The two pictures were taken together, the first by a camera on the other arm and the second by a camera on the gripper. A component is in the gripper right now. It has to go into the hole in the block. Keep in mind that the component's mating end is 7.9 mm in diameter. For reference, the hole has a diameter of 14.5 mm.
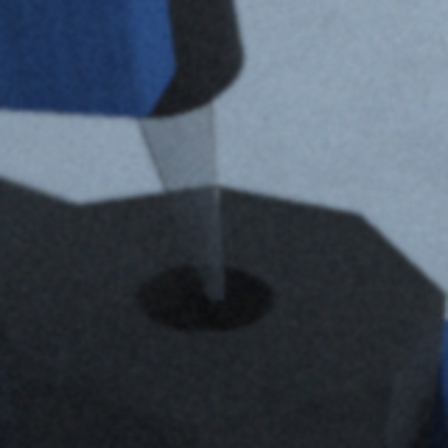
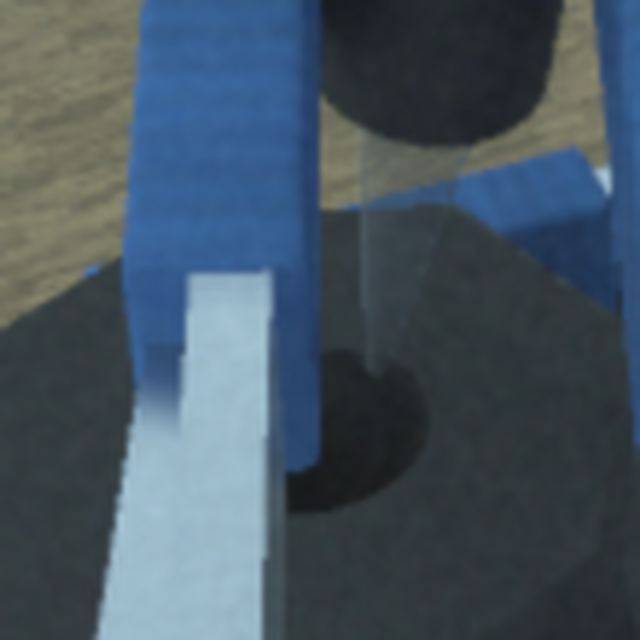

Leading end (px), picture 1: [215, 295]
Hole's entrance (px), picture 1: [205, 297]
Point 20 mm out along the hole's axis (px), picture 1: [207, 117]
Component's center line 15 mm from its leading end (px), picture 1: [190, 180]
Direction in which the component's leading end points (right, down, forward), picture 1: [0.17, 0.80, 0.57]
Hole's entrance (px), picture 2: [319, 430]
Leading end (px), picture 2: [375, 366]
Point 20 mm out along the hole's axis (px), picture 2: [249, 205]
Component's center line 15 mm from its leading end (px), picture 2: [402, 210]
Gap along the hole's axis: 3 mm
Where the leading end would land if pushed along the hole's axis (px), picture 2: [384, 395]
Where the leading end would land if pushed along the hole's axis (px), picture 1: [215, 319]

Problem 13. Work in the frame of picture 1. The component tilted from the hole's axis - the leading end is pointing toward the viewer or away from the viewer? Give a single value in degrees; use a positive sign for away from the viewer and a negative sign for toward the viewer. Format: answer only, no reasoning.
15

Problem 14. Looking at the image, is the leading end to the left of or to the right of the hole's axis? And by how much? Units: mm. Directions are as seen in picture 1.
1 mm right

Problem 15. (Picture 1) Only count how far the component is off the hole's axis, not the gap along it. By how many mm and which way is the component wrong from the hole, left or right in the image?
1 mm right

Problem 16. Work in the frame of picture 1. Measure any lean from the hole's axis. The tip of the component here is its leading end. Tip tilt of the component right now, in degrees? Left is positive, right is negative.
-10°

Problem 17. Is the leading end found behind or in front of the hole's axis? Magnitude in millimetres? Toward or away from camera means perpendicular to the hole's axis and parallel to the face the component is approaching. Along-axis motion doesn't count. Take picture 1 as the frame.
5 mm in front

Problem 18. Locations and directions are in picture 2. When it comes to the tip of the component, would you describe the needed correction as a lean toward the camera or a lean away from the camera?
Toward

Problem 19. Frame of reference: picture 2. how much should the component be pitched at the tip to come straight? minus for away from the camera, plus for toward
+9°

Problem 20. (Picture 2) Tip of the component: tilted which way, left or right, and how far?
16° to the left

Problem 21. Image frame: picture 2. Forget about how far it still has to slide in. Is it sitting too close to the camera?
No
